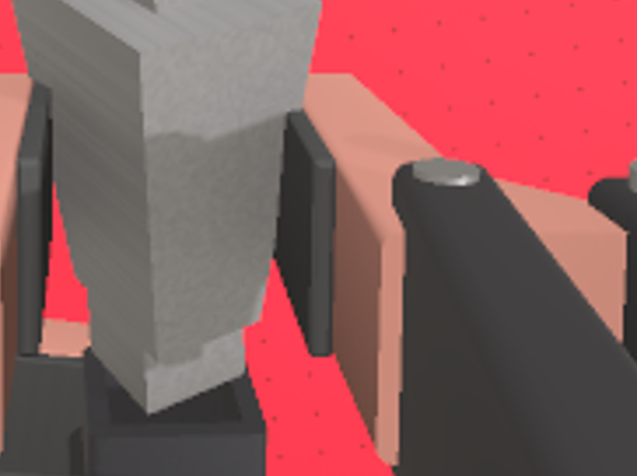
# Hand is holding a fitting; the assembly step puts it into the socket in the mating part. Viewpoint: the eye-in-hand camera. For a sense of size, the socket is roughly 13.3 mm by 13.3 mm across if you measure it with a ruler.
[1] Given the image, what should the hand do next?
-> Swing the fitting's back end 2° to the right and 8° away from the viewer, pivoting on its tip. Twist it 26° clockwise, as seen from its back end. Then slide it straight in.
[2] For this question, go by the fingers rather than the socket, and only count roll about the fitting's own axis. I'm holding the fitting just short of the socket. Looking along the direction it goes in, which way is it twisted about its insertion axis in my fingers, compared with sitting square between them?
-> Counterclockwise
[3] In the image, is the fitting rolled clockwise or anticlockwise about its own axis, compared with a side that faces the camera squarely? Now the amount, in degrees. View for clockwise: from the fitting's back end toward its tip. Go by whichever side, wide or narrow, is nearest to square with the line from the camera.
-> 31° anticlockwise
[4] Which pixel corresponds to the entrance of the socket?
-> [170, 387]
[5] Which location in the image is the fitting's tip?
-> [166, 364]
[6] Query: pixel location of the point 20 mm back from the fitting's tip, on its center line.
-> [160, 197]
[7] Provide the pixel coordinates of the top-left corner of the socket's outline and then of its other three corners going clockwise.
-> [103, 356], [223, 353], [243, 422], [111, 425]
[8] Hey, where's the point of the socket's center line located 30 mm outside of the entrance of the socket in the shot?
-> [174, 115]
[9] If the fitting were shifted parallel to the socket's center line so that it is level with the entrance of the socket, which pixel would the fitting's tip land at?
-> [165, 386]
